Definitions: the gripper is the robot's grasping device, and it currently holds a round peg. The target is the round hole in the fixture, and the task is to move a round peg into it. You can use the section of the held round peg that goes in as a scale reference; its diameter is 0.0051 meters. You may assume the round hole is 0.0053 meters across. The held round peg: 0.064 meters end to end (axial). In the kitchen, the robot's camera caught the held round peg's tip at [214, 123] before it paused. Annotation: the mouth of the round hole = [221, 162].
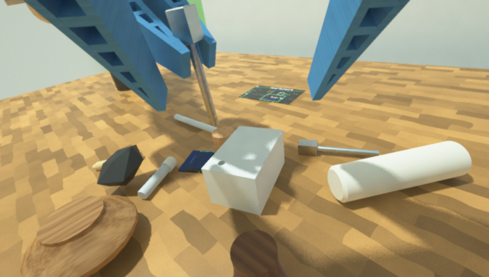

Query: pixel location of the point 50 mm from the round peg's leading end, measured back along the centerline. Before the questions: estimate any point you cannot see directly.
[189, 38]
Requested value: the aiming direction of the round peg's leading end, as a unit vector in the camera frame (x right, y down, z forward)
[0.18, 0.82, 0.54]
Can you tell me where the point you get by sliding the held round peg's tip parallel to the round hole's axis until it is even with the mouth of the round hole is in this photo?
[223, 162]
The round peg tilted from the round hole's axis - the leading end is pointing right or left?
right
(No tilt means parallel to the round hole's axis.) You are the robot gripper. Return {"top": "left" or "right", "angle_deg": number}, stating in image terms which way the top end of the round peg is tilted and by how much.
{"top": "left", "angle_deg": 3}
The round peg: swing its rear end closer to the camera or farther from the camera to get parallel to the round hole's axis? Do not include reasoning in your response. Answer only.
farther
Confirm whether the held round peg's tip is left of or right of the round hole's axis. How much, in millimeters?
right, 1.5 mm
